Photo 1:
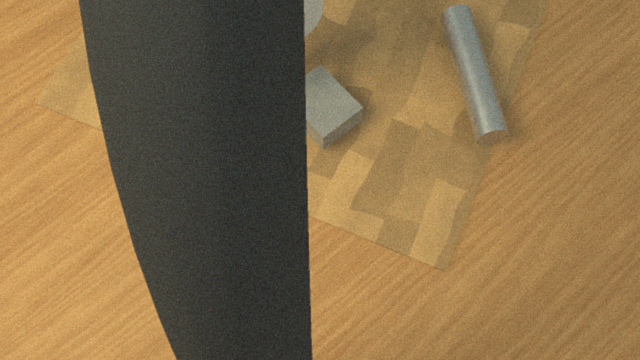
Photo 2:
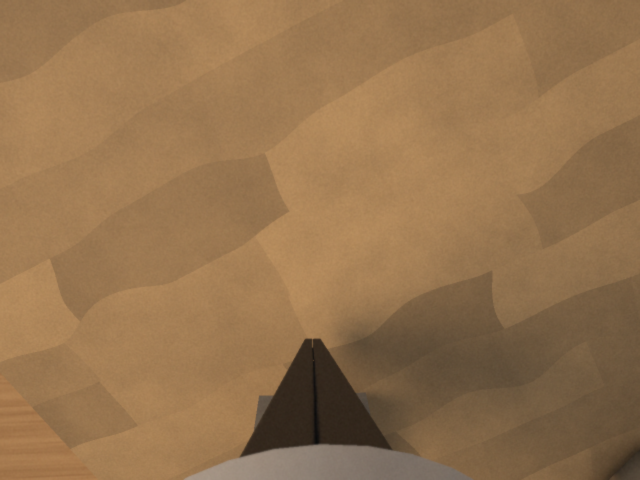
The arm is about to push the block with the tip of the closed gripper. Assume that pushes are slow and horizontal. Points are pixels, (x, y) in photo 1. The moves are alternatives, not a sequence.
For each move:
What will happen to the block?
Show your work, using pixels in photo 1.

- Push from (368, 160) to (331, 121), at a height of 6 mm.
Center of mass: (321, 107)
Looking along the push, its line passes 1 mm left of the center of mass.
That leaves almost no lever to turn it.
Answer: It slides along with almost no turn.

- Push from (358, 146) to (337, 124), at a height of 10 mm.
Center of mass: (321, 107)
The line of the push goes through the center of mass.
That leaves almost no lever to turn it.
Answer: It slides along with almost no turn.

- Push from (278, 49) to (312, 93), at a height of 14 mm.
Center of mass: (321, 107)
The line of the push goes through the center of mass.
That leaves almost no lever to turn it.
Answer: It slides along with almost no turn.

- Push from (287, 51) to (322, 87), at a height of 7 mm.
Center of mass: (321, 107)
Looking along the push, its line passes 15 mm left of the center of mass.
Pushing on the left turns it clockwise.
Answer: It slides, and turns clockwise by about 10° (seen from above).

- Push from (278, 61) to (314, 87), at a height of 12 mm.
Center of mass: (321, 107)
Looking along the push, its line passes 11 mm left of the center of mass.
Pushing on the left turns it clockwise.
Answer: It slides, and turns clockwise by about 5° (seen from above).

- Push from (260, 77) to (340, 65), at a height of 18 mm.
Center of mass: (321, 107)
Looking along the push, its line passes 34 mm left of the center of mass.
Pushing on the left turns it clockwise.
Answer: It slides, and turns clockwise by about 25° (seen from above).

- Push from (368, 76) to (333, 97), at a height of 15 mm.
Center of mass: (321, 107)
The line of the push goes through the center of mass.
That leaves almost no lever to turn it.
Answer: It slides along with almost no turn.

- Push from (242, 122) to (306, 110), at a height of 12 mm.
Center of mass: (321, 107)
Looking along the push, its line passes 1 mm right of the center of mass.
That leaves almost no lever to turn it.
Answer: It slides along with almost no turn.
